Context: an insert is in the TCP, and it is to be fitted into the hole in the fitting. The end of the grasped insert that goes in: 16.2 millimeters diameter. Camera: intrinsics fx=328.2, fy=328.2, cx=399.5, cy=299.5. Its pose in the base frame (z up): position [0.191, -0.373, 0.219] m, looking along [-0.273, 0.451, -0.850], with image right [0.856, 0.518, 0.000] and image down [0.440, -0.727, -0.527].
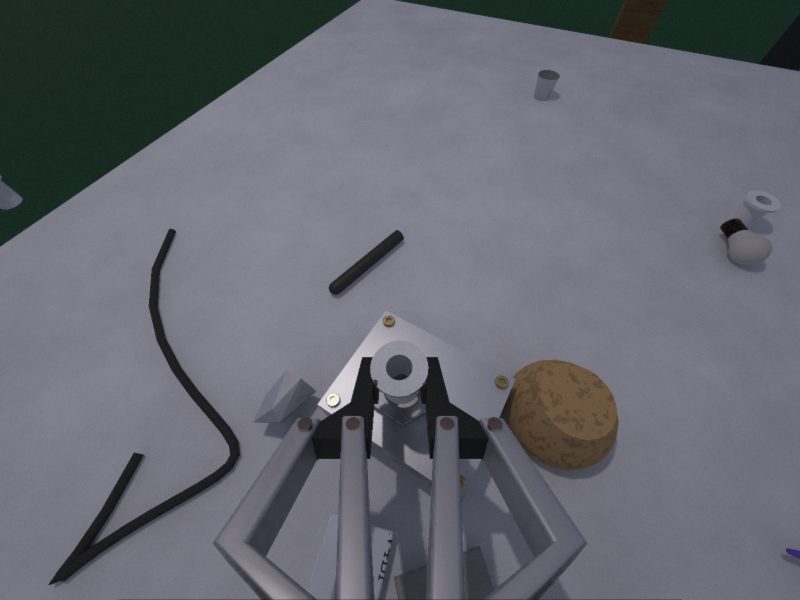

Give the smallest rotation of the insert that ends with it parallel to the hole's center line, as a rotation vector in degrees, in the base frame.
[-1, 2, 0]
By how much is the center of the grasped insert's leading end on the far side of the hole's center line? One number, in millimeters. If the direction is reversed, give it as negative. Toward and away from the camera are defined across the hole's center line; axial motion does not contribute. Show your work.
Leading end at (401, 385), hole at (403, 389)
Gap along the axis ≈ 16.0 mm
Pushed straight in, it lands at (401, 395)
Its miss has a component of 6.3 px towards the camera
Scale that way ≈ 2.08 px/mm
Offset = 6.3 / 2.08 = 3.0 mm
Answer: -3.0
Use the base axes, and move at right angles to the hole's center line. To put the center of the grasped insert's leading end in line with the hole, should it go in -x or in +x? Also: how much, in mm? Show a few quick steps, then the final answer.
Move right ≈ 1.0 mm, along [0.87, 0.50, 0.00]
Move away from the camera ≈ 3.0 mm, along [-0.50, 0.87, 0.00]
x: 1.0 × 0.87 + 3.0 × -0.5 = -0.6 mm
Answer: -x, 0.6 mm
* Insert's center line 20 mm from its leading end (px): (399, 369)
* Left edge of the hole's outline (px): (386, 388)
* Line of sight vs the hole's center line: 17°
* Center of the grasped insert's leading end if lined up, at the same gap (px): (403, 378)
